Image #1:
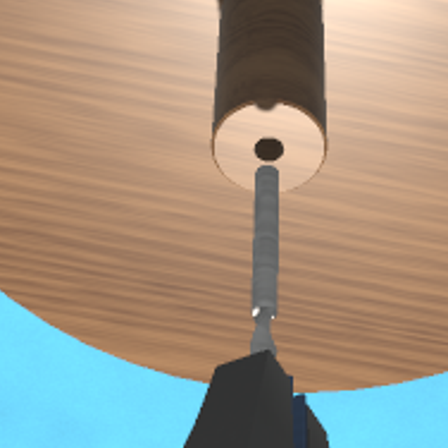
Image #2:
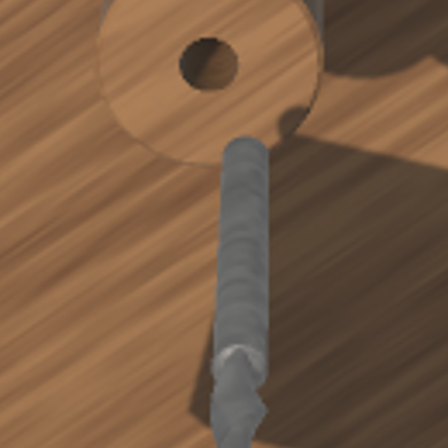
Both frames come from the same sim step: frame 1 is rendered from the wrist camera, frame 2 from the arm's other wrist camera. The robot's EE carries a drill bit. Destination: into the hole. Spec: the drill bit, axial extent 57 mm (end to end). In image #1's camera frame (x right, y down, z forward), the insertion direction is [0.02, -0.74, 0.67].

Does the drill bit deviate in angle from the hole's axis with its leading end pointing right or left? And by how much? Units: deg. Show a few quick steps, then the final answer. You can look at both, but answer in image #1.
Leading end at [267, 172]
30 mm back along its center line: [263, 340]
If it were straight, that would be at [263, 340]
The difference has a component of 0.0 px right
At about 8.84 px/mm, that's 0.0 / 8.84 = 0.0 mm
Its tail end leans asin(0.0 / 30) = 0° that way
Answer: 0°
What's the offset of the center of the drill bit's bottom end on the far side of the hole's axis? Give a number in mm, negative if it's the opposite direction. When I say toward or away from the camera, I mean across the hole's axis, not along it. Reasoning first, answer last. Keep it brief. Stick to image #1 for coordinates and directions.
Image #1: leading end at [267, 172], hole at [269, 149]
Image #2: leading end at [245, 155], hole at [209, 64]
Let g be the gap along the axis, d the offset away from image #1's camera, and s the offset to the right in image #1
s ≈ -0.2 mm
In image #1 it looks 3.0 mm out along the axis: 0.61 g + 0.8 d = 3.0
In image #2 it looks 5.7 mm out along the axis: 0.43 g - 0.55 d + 0.72 s = 5.7
Solving: g = 9.3 mm, d = -3.3 mm
Answer: -3.3
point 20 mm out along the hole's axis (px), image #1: [267, 248]
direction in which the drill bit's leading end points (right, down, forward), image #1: [0.02, -0.74, 0.67]
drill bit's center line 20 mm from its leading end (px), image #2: [241, 318]
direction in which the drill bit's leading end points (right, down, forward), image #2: [0.00, -0.25, 0.97]
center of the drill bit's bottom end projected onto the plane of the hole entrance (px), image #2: [247, 92]
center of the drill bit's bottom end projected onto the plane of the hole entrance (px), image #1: [268, 129]
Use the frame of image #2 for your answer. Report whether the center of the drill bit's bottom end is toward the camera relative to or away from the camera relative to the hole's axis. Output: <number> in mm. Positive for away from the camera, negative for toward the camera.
1.9
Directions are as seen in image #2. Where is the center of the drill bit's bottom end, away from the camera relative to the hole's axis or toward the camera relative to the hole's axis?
away
